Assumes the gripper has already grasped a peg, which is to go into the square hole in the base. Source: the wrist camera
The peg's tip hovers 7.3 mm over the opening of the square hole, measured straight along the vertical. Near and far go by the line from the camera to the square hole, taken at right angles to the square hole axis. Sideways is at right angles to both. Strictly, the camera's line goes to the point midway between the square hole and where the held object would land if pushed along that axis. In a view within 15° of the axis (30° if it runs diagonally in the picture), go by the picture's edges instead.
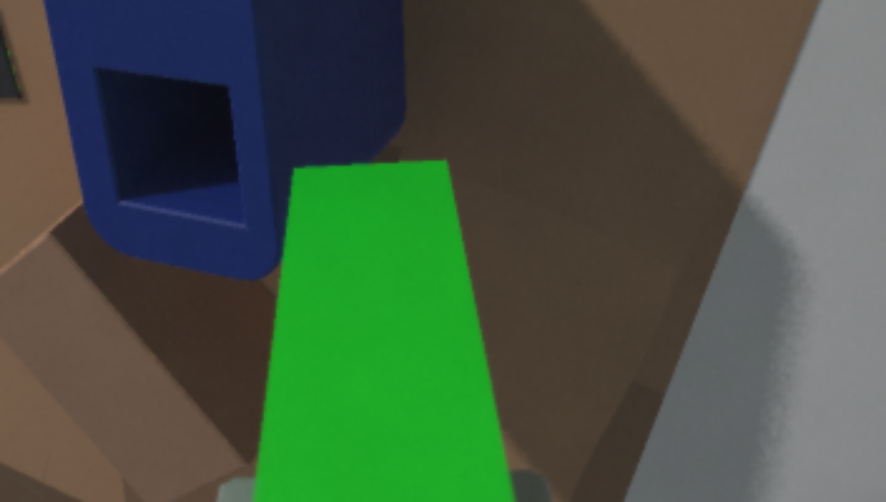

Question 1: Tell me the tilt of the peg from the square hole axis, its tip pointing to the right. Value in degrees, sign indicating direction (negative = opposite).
-11
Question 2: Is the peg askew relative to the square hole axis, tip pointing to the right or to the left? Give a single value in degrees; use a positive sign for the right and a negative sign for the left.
-11
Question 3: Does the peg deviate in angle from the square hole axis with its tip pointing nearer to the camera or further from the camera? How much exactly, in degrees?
Further, 26 degrees
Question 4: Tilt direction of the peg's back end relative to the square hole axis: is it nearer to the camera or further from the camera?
Nearer
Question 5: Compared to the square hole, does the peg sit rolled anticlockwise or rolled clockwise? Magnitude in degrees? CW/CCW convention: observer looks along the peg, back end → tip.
Anticlockwise, 2 degrees
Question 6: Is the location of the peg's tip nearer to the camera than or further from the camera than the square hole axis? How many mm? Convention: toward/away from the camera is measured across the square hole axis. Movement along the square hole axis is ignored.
Nearer, 23.1 mm
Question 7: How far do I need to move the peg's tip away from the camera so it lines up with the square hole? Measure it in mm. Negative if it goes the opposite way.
23.1
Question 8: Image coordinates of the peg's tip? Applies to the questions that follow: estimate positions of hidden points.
(372, 232)
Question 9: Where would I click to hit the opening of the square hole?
(170, 148)
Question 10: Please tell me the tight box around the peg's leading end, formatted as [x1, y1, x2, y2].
[303, 166, 438, 295]
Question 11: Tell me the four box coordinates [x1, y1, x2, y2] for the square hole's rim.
[95, 69, 243, 225]
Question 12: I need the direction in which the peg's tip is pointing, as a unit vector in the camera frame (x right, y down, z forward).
[0.08, -0.46, 0.89]
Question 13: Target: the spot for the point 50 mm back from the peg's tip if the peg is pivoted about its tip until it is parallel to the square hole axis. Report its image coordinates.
(197, 439)
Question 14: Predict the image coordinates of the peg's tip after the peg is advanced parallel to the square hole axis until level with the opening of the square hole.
(392, 208)
